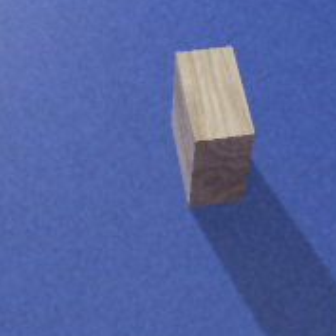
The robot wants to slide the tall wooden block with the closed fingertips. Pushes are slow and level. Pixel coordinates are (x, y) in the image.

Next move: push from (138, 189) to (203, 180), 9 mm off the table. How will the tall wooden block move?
It slides, and turns counterclockwise by about 30° (seen from above).
